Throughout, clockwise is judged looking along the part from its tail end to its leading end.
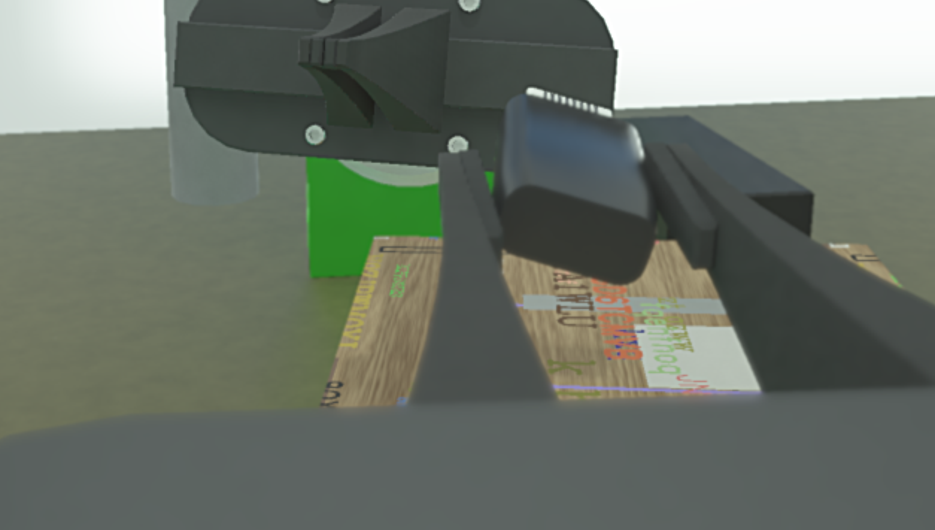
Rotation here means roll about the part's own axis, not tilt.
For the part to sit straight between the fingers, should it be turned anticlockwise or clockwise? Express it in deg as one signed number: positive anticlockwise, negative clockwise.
17
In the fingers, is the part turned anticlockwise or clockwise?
Clockwise
